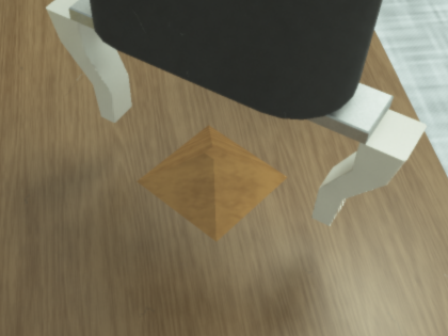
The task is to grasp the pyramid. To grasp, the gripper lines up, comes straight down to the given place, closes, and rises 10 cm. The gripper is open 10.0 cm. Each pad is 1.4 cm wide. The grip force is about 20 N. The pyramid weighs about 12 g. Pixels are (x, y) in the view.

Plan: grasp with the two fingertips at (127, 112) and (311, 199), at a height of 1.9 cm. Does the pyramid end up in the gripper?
No
